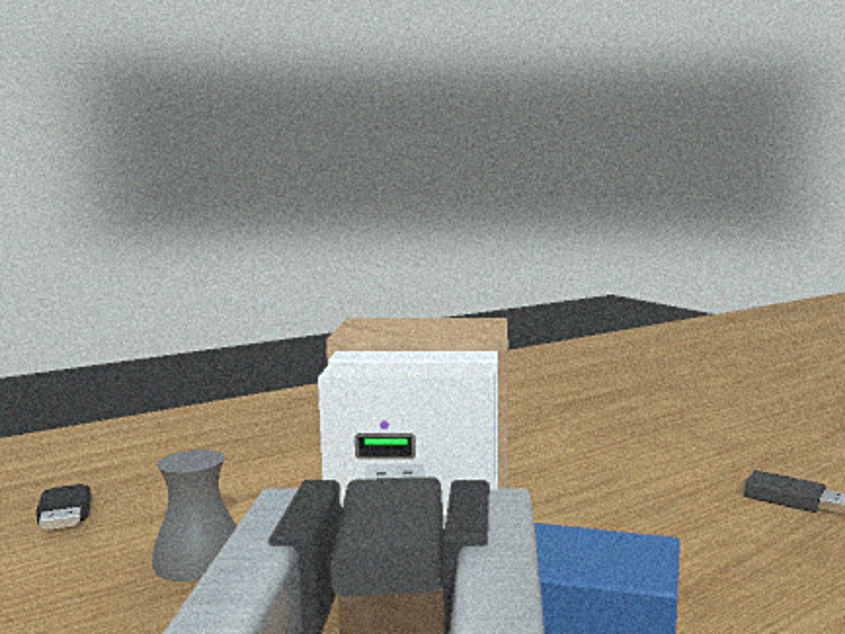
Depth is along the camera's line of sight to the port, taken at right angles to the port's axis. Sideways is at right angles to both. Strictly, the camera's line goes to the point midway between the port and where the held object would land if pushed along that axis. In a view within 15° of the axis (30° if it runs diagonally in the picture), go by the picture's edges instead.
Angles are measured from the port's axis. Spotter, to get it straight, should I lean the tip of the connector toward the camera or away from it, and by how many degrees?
Toward the camera, 3.0°
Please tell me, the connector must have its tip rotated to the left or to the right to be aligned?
To the right.
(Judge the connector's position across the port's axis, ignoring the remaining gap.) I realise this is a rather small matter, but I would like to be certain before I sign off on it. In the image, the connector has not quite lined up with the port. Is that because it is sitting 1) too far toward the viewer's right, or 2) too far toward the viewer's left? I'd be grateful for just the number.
1
